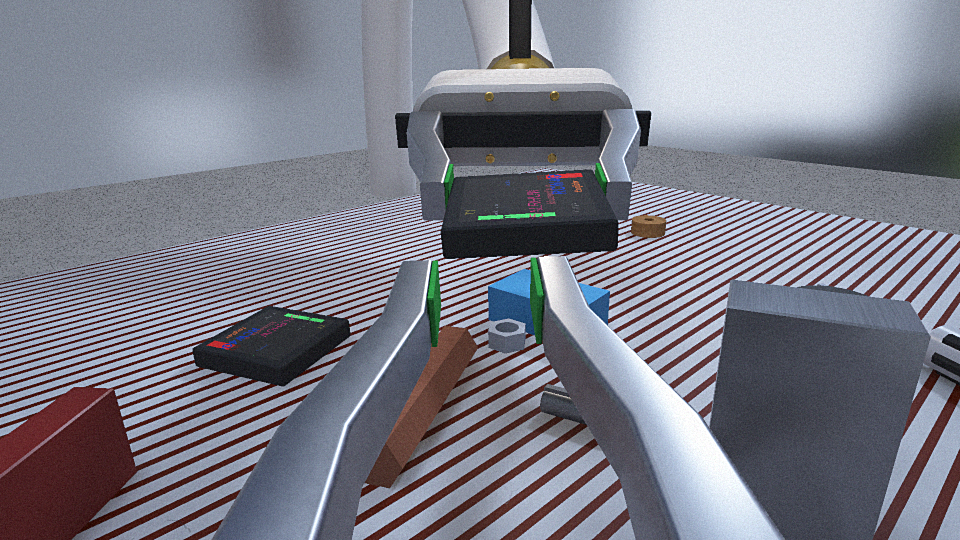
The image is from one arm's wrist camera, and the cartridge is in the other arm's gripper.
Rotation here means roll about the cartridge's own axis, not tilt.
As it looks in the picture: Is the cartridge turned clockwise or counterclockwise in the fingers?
Counterclockwise

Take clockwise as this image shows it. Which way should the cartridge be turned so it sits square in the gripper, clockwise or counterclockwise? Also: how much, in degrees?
3° clockwise

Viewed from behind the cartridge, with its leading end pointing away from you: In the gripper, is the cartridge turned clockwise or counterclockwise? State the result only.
Clockwise
